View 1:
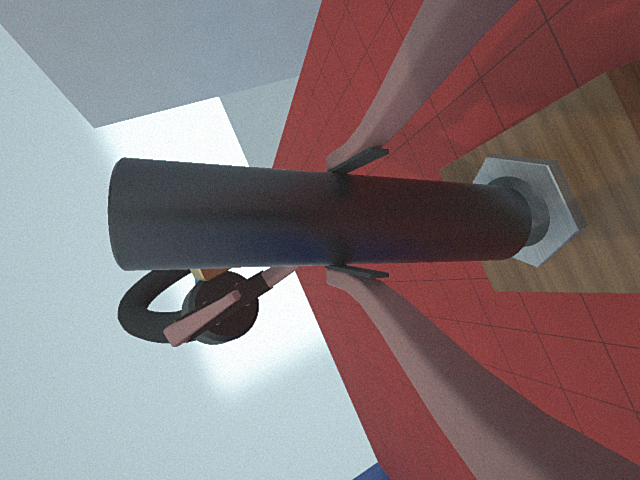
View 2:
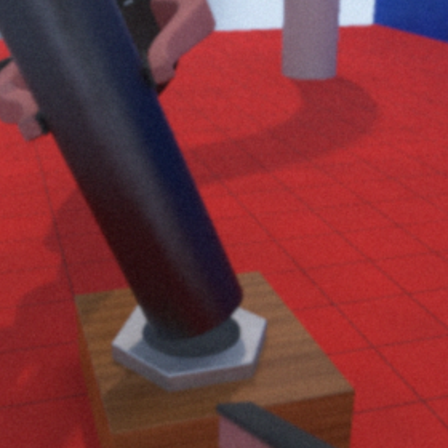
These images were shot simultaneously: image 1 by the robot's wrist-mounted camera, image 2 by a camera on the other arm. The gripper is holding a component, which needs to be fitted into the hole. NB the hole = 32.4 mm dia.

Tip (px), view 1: [496, 223]
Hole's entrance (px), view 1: [511, 212]
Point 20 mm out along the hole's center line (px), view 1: [477, 229]
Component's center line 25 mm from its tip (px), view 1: [449, 222]
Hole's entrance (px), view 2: [191, 330]
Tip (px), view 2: [197, 309]
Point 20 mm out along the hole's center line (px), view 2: [191, 276]
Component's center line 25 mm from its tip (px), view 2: [166, 244]
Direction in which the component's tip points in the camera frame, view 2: [0.38, 0.84, 0.38]
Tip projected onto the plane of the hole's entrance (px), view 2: [197, 332]
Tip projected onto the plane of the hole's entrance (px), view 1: [510, 216]
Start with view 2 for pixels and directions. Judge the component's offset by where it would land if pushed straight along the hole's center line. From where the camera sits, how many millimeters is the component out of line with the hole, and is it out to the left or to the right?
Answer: 1.9 mm, to the right
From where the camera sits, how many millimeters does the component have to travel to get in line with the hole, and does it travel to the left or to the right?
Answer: 1.9 mm, to the left
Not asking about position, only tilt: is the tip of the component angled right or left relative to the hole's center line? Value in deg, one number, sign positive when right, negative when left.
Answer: 22
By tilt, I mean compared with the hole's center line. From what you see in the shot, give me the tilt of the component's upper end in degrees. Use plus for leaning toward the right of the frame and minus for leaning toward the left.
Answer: -22°
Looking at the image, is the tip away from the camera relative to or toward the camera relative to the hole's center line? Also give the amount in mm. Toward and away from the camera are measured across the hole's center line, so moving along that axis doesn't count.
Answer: Toward, 1.0 mm
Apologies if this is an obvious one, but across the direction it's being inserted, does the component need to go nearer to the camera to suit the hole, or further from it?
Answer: further
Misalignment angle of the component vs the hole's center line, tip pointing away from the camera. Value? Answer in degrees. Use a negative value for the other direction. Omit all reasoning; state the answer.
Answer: 1
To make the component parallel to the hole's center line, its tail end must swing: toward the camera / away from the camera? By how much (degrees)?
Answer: Away, 1 deg
